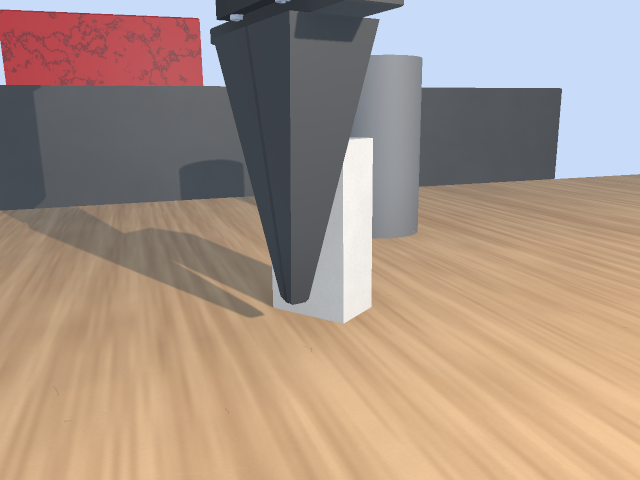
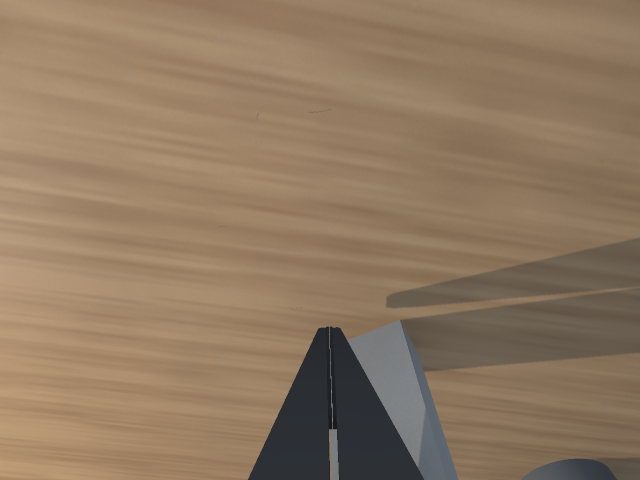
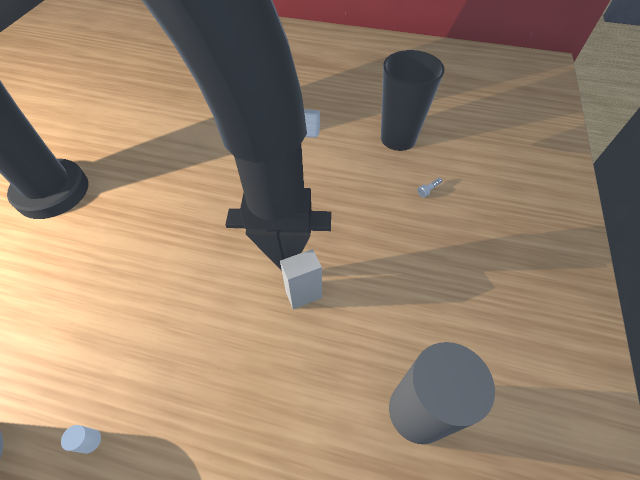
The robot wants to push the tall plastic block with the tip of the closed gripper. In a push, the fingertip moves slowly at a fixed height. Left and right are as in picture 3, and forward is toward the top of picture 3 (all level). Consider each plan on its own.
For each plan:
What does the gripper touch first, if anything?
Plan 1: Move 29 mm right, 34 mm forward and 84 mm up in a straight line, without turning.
Nothing
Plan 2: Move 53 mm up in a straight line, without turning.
Nothing
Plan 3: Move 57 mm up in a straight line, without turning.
Nothing
